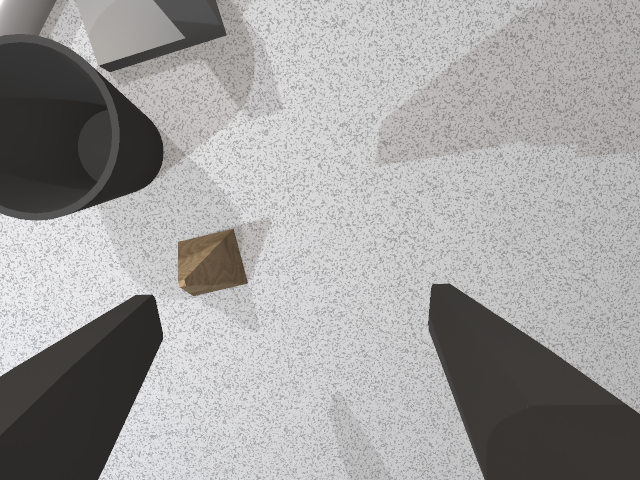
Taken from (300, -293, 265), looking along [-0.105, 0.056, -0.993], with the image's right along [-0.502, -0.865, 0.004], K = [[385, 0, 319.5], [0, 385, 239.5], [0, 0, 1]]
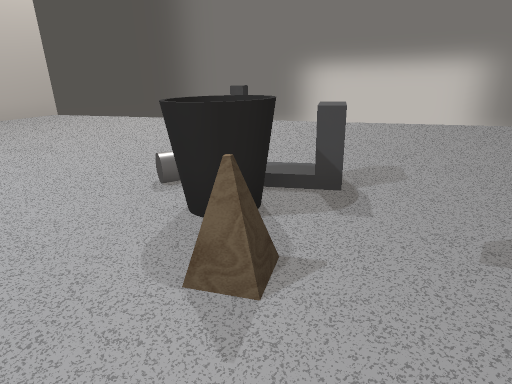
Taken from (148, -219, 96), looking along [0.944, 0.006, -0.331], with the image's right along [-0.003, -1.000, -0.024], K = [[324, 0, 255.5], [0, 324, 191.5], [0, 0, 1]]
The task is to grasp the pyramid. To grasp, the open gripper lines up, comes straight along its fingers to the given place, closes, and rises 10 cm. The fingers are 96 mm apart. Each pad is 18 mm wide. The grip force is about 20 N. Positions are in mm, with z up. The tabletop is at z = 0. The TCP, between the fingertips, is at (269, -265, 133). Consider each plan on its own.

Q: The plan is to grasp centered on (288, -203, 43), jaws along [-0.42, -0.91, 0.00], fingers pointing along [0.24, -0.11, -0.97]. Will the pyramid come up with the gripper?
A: Yes.

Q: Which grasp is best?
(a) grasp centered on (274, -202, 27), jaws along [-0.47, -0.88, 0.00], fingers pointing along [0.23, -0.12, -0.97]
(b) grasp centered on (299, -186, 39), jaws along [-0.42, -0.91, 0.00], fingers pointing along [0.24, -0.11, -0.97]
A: (b)

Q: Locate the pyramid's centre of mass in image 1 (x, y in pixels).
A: (206, 267)

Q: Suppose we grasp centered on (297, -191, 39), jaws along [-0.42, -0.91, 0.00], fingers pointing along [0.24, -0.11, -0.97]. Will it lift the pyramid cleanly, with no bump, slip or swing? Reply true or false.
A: true

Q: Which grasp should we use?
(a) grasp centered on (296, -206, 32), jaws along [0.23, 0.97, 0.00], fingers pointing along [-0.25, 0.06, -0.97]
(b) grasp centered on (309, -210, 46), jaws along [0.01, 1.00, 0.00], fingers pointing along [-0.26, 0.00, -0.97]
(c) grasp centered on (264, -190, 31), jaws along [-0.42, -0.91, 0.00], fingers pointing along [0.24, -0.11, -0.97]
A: (a)

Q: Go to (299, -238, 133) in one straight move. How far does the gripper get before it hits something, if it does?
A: All the way
